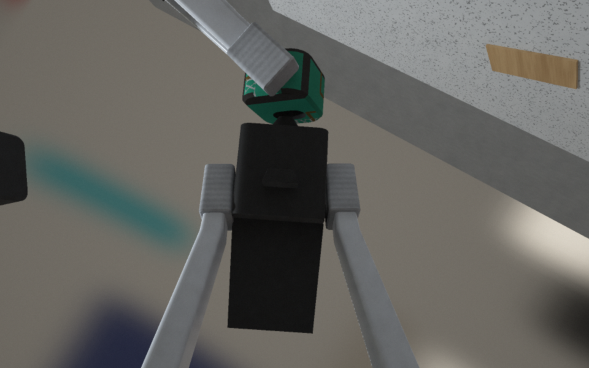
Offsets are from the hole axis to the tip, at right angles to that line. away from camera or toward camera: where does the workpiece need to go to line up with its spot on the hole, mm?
away from camera, 3.4 mm
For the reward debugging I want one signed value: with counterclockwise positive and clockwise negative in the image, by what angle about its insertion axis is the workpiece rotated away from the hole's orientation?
-24°
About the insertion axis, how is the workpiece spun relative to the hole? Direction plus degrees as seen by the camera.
CW 24°
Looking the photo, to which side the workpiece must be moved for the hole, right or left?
Right
